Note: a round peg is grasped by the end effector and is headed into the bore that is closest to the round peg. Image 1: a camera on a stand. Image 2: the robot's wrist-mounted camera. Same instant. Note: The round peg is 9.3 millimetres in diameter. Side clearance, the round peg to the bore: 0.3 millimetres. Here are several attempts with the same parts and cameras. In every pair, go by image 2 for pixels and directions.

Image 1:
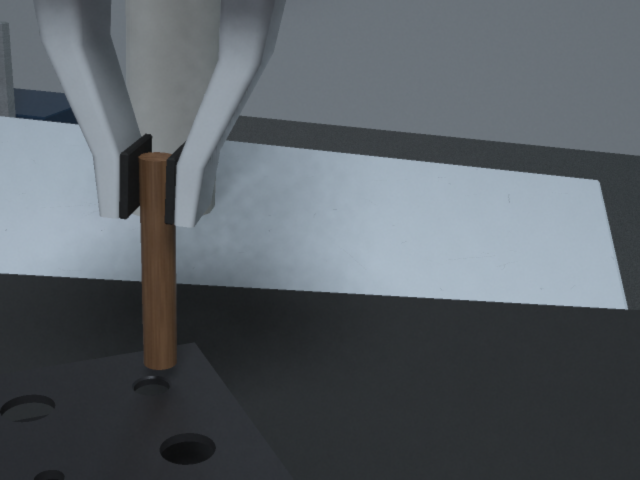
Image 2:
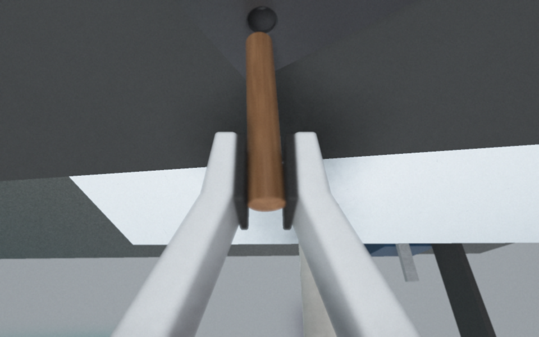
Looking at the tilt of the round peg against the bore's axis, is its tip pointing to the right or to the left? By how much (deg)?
0 degrees

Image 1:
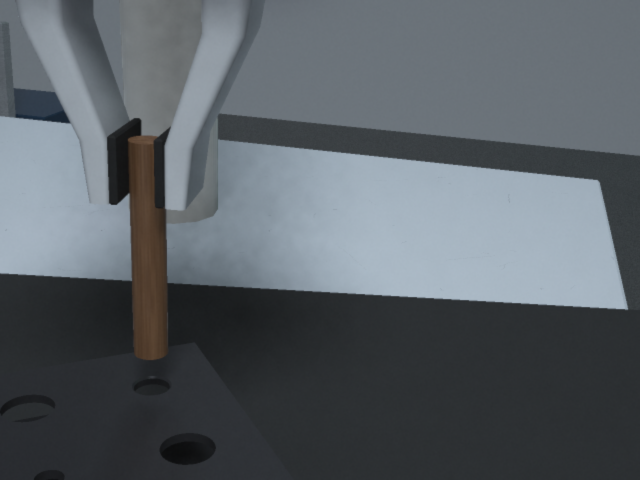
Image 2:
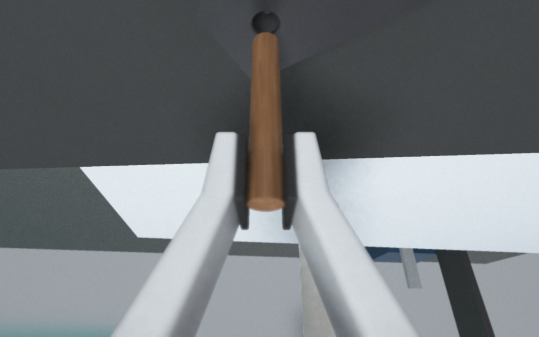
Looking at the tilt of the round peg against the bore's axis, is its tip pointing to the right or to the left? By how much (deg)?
0 degrees
